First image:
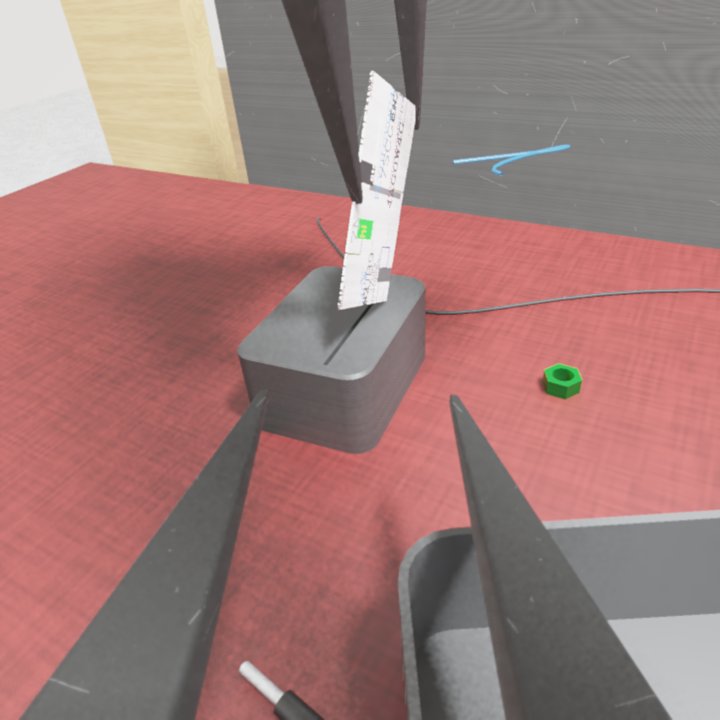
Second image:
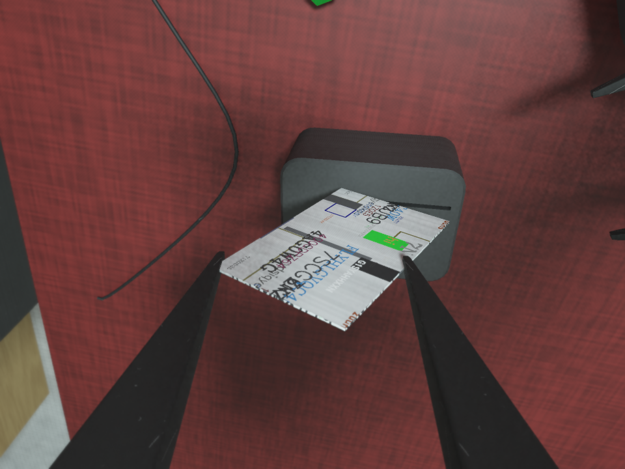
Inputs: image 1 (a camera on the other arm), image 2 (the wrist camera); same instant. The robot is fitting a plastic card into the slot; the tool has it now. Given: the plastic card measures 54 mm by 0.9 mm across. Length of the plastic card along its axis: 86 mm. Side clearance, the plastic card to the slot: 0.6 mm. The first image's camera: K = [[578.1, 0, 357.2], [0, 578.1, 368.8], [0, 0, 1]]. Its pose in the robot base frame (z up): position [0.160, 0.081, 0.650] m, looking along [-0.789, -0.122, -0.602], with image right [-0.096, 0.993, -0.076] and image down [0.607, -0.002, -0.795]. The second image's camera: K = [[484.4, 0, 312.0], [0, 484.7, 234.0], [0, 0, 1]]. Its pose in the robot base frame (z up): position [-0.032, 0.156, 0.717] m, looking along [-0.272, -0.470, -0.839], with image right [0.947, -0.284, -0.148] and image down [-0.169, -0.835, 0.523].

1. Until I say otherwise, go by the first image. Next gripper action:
Tilt the plastic card's back end 13.4 degrees left and 22.8 degrees to the near side, pivoting on its tip. Move the plastic card 7 mm left and 2 mm to the far side. Then guide it straight in.
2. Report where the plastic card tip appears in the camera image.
(364, 304)
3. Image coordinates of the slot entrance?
(351, 329)
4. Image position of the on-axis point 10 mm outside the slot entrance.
(349, 310)
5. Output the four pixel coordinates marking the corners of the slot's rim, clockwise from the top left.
(372, 299), (376, 300), (327, 364), (323, 364)
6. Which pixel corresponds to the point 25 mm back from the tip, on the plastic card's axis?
(373, 246)
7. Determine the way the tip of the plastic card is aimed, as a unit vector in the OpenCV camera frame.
[-0.15, 0.96, 0.24]
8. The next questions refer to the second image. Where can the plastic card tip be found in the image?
(392, 204)
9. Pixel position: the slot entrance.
(392, 203)
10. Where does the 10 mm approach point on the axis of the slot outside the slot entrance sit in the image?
(392, 213)
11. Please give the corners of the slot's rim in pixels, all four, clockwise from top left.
(336, 196), (450, 206), (449, 210), (336, 200)
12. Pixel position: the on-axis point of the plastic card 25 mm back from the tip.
(365, 225)
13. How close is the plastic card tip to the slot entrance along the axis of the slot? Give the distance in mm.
14 mm
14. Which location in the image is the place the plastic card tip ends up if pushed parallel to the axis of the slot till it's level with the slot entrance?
(392, 190)
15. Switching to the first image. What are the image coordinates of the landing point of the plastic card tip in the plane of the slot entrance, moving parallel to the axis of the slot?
(366, 331)
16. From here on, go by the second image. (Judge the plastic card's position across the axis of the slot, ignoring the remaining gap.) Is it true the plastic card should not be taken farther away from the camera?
No
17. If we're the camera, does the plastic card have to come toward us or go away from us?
away from us
